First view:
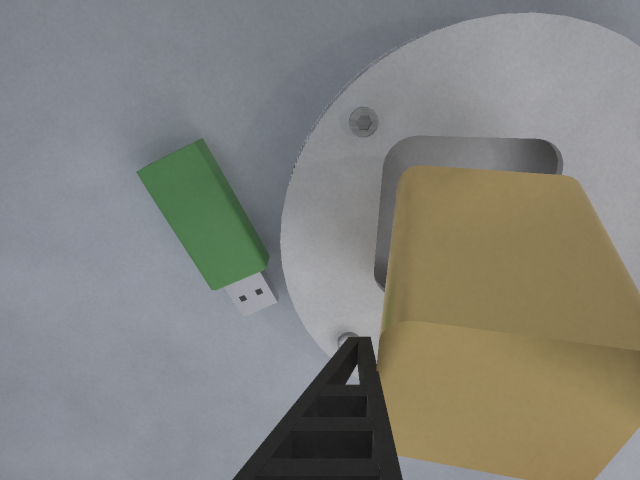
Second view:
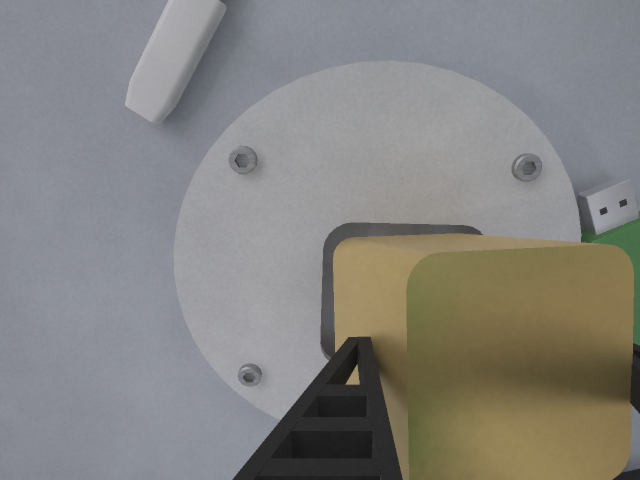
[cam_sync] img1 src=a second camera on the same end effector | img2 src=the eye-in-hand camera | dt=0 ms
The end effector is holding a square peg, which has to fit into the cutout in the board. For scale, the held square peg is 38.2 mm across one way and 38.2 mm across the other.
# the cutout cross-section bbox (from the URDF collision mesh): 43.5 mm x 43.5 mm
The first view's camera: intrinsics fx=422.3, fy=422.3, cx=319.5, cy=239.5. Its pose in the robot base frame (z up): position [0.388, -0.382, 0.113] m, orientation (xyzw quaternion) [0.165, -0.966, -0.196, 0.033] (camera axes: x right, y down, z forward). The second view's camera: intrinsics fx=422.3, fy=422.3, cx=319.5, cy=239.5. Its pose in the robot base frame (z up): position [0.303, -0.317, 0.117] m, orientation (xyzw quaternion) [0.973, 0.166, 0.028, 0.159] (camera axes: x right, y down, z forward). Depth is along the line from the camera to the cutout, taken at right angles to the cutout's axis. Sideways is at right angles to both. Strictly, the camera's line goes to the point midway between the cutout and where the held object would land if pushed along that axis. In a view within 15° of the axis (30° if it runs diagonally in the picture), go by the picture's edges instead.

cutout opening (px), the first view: (463,224)
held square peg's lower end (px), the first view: (473,241)
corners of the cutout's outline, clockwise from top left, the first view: (385,134), (570,139), (529,300), (371,296)
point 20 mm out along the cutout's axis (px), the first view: (493,257)
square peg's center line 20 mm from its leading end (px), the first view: (481,302)
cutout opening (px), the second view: (401,300)
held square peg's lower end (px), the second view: (407,310)
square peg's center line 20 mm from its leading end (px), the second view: (446,331)
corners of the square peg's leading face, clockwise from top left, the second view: (332,238), (475,232), (476,376), (336,392)
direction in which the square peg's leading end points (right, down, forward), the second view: [-0.20, -0.05, 0.98]
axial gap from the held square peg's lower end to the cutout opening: 8 mm
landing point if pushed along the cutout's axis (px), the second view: (401,296)
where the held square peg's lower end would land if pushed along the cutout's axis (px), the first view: (462,228)
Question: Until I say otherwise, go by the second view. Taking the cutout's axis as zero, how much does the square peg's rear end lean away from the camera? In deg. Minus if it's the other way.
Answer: -10
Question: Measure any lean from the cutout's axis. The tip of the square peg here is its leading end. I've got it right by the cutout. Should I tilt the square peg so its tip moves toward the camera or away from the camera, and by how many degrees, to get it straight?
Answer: Tip toward the camera, 10°
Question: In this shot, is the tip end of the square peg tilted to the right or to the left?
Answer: It's tilted to the left.
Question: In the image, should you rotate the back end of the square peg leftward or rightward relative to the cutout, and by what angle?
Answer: Leftward, 17°
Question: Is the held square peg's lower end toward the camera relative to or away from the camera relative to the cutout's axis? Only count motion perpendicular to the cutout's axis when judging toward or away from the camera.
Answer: toward
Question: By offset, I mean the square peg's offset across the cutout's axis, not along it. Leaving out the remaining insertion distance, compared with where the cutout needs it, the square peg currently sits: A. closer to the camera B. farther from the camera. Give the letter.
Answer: A
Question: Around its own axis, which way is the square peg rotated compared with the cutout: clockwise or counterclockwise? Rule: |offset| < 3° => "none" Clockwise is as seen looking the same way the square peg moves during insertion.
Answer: none
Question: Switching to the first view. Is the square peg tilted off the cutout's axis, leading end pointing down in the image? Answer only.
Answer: no
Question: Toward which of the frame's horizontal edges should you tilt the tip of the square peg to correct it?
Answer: Toward the bottom edge
